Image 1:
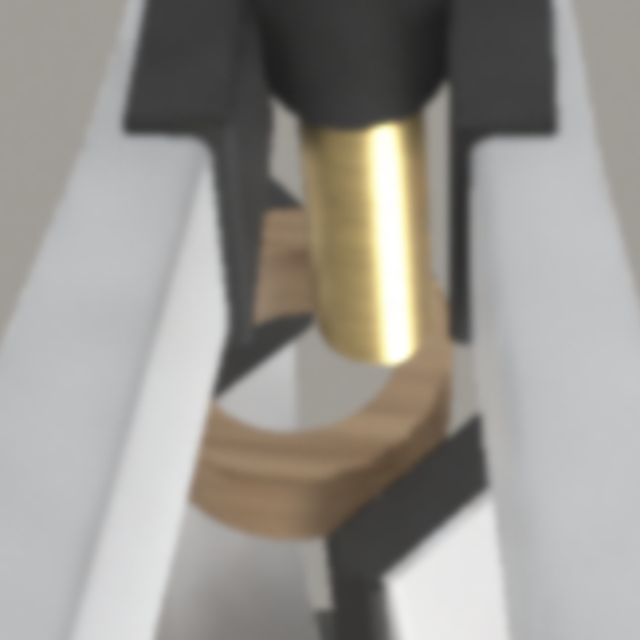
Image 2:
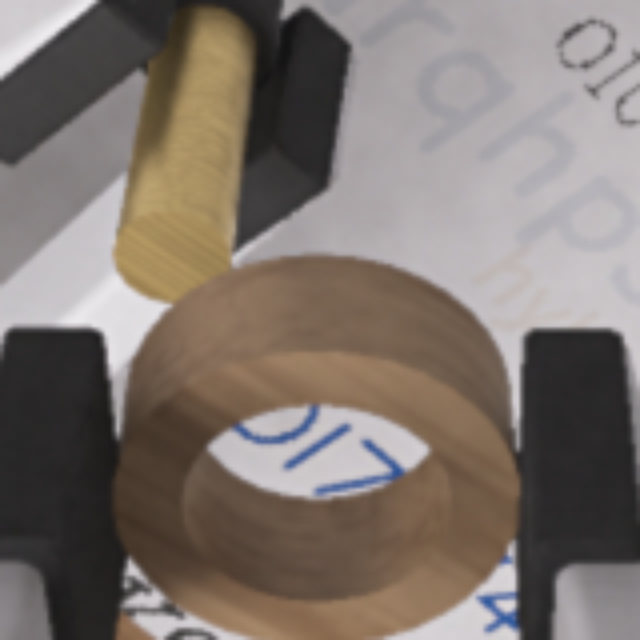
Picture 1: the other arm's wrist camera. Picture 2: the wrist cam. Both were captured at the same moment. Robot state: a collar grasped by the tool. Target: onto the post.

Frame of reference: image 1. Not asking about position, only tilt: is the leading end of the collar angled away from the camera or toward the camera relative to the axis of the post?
Toward
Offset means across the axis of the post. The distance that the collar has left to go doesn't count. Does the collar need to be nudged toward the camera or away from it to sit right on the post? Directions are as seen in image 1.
Toward it
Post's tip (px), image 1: (374,313)
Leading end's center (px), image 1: (295,337)
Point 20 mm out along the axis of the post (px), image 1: (383,442)
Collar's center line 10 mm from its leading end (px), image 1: (300,394)
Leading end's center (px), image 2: (319,404)
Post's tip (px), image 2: (172,258)
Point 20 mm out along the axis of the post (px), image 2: (145,426)
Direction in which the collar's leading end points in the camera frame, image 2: [-0.04, -0.62, 0.79]
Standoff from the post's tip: 18.3 mm
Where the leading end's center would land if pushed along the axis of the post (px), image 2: (329,253)
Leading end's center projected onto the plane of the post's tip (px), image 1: (281,216)
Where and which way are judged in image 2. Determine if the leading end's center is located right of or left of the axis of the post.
Right
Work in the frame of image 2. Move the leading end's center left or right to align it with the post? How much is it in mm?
Left, 12.5 mm
